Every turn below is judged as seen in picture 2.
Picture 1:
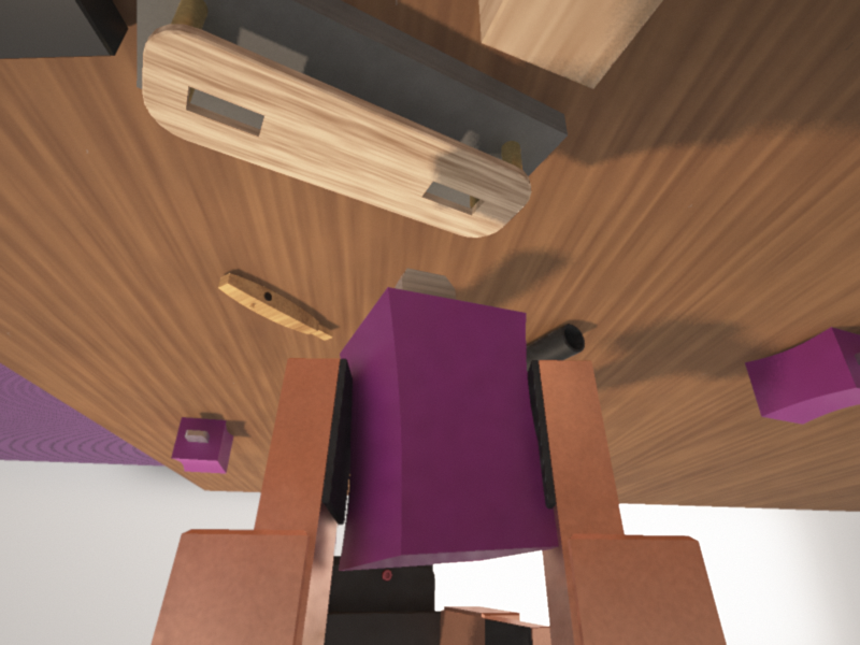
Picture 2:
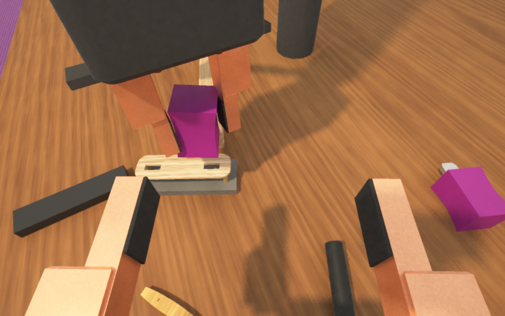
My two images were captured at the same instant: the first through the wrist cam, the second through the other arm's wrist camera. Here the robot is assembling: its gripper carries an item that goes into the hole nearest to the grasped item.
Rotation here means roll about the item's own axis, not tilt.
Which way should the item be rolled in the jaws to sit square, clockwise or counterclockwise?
counterclockwise
